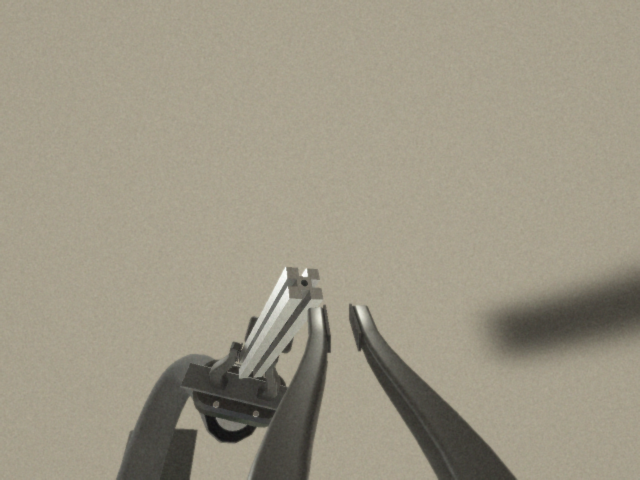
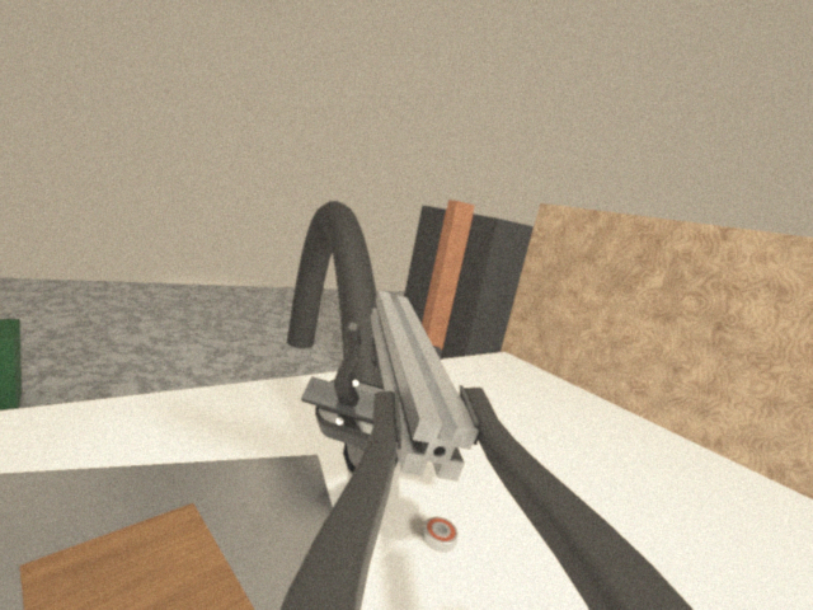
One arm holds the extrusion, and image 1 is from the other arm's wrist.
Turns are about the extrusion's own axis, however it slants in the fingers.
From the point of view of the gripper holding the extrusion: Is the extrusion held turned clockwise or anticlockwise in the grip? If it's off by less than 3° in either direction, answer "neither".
Clockwise

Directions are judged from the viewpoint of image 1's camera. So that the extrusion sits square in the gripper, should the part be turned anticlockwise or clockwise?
Clockwise

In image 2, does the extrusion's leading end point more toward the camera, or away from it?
Away

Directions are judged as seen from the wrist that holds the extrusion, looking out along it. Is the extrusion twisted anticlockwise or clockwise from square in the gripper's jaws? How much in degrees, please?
Clockwise, 19°

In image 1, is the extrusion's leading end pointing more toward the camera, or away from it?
Toward

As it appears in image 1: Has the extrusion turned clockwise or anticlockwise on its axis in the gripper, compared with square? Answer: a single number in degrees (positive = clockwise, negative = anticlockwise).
-19
